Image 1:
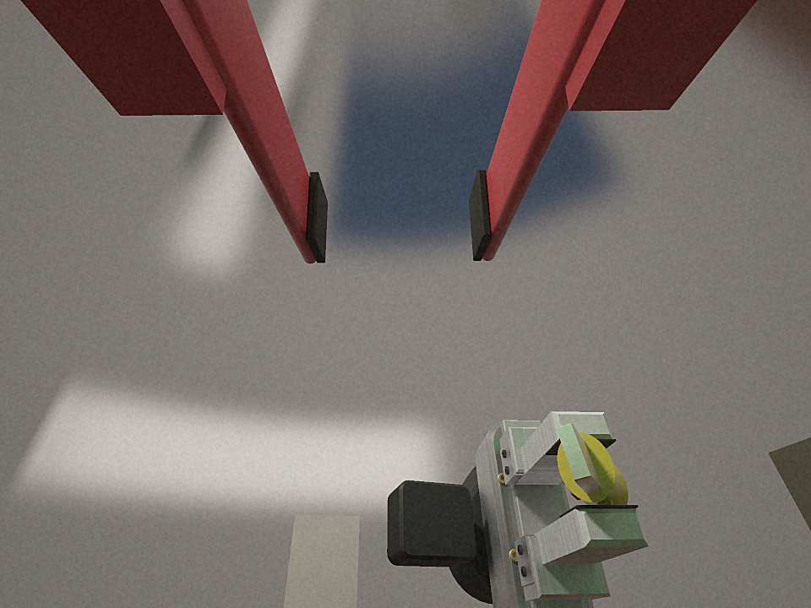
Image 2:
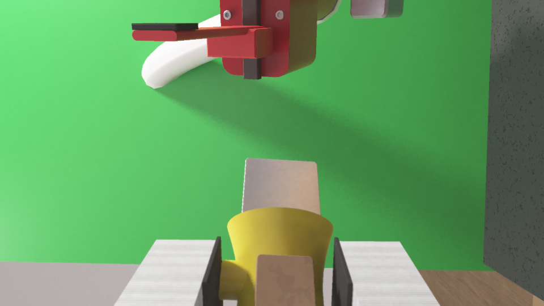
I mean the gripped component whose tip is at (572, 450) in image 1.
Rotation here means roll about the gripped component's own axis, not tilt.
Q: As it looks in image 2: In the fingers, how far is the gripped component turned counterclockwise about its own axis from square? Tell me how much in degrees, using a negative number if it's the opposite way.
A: -5.0
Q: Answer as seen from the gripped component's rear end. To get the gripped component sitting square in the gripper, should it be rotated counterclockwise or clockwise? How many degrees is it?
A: counterclockwise, 5.0 deg
